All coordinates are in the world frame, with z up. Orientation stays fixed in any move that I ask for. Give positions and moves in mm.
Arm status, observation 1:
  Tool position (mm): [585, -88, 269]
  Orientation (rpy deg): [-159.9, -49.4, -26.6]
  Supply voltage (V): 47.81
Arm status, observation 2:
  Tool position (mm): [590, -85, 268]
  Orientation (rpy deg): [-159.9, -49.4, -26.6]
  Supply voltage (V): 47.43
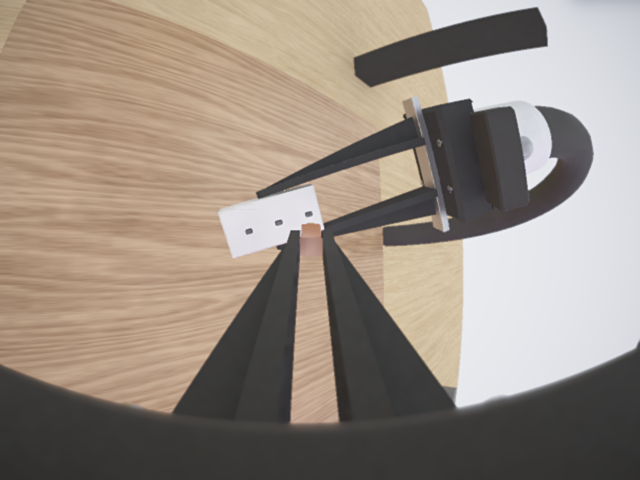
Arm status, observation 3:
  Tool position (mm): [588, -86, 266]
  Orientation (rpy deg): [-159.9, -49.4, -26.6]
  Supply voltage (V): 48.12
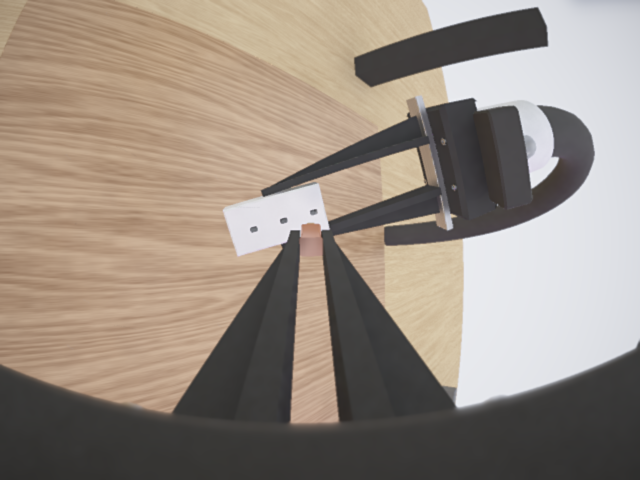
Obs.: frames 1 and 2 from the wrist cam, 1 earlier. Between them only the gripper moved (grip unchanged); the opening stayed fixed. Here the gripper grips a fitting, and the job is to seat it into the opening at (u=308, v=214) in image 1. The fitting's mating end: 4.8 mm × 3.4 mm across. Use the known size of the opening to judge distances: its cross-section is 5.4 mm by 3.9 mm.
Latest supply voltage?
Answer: 48.12 V
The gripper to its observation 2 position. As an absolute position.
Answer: [590, -85, 268]
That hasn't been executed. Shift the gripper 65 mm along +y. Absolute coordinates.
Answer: [588, -21, 266]
